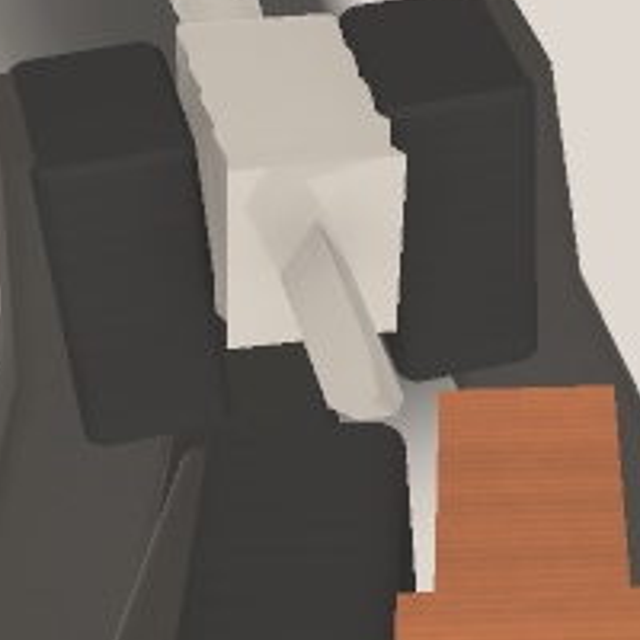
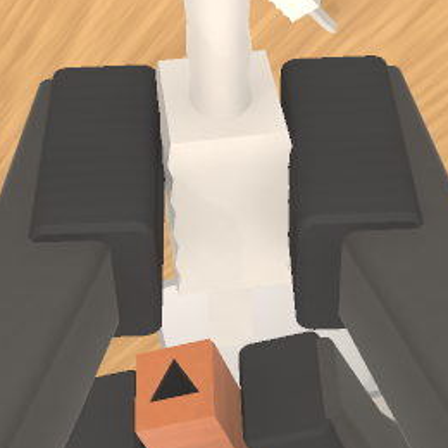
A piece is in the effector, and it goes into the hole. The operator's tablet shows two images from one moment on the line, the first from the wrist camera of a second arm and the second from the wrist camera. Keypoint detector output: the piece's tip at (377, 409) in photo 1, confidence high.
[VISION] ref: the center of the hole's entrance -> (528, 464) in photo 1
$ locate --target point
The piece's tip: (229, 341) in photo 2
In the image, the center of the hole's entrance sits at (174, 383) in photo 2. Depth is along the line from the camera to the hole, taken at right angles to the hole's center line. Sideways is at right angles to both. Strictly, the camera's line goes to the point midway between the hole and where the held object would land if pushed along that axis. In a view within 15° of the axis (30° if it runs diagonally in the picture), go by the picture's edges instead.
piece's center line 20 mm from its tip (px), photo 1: (294, 201)
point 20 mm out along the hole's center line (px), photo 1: (522, 256)
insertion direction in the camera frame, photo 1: [0.02, 0.65, -0.76]
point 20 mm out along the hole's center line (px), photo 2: (104, 272)
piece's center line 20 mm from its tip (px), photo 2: (224, 196)
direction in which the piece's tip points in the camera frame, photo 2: [0.04, 0.78, 0.63]
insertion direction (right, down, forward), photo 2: [0.32, 0.68, 0.66]
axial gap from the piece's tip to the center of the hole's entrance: 5.7 mm
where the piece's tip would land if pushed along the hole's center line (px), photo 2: (246, 371)
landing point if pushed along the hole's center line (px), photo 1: (373, 474)
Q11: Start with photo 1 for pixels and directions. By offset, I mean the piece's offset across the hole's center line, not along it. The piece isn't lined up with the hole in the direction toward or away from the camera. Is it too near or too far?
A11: Too far
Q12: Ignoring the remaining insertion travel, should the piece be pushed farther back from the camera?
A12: No.
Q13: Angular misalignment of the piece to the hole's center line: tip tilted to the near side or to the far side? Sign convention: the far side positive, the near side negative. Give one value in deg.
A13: 4
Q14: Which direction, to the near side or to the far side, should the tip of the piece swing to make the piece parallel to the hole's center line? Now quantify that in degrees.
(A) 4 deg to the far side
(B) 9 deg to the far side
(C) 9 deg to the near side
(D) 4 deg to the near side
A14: D
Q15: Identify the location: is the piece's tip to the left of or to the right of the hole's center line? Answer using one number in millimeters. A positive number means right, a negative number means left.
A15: -8.0
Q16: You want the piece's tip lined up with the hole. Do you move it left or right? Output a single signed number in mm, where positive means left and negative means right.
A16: -8.0
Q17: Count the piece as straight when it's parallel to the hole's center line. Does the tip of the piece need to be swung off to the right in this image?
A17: No.
